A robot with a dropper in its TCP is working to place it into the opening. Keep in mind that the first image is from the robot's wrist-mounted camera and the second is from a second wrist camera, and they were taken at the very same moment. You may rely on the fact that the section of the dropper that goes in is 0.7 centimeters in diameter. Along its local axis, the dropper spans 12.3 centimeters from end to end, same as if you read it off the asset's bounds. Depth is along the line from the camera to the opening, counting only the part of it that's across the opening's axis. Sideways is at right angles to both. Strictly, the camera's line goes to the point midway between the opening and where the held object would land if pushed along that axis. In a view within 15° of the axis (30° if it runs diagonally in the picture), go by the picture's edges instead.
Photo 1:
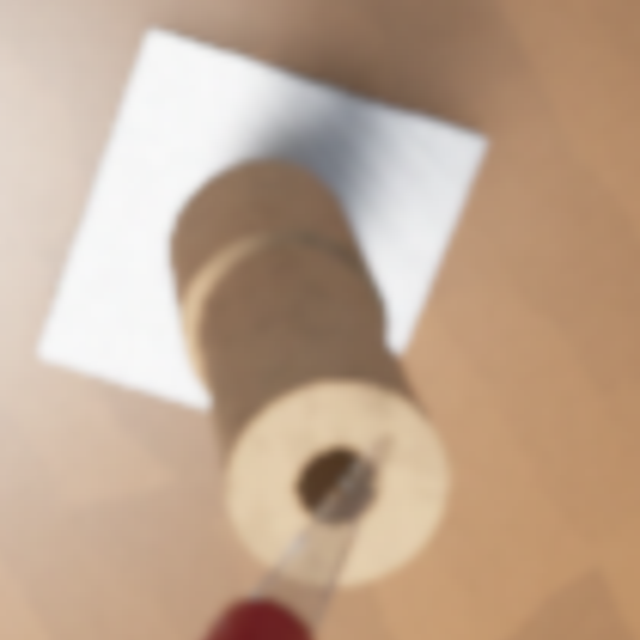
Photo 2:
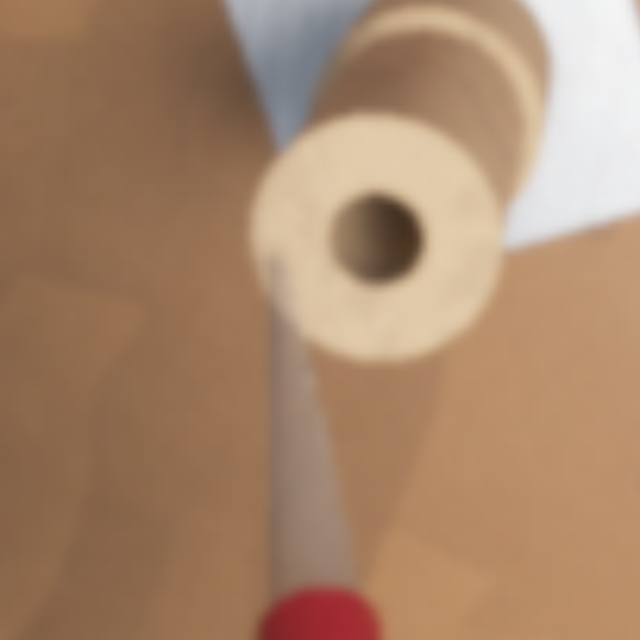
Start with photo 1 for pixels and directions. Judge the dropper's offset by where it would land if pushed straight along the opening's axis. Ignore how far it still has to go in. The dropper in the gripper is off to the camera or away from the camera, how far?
To the camera, 5 mm.

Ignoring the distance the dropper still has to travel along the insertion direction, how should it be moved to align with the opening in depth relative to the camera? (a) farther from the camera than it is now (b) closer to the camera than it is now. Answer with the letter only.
a

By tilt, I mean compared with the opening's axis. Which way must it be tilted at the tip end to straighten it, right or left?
left

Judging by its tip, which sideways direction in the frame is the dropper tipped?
Right

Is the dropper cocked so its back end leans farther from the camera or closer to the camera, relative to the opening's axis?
Closer

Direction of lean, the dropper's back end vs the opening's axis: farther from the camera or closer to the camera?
Closer

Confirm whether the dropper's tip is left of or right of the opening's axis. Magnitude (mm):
Right, 6 mm

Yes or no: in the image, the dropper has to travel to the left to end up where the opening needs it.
Yes
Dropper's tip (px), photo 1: (387, 439)
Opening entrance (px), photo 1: (337, 486)
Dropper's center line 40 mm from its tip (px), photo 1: (292, 598)
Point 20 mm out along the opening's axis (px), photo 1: (364, 567)
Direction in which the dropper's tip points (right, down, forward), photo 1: [0.36, -0.31, 0.88]
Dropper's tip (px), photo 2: (279, 262)
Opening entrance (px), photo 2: (377, 239)
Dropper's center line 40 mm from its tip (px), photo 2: (309, 546)
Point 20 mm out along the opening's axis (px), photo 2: (350, 301)
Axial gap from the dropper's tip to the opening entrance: 5 mm
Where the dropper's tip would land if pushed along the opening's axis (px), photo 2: (287, 248)
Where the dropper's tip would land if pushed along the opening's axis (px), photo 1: (380, 421)

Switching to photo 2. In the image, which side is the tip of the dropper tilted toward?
Left

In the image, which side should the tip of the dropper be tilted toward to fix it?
Right
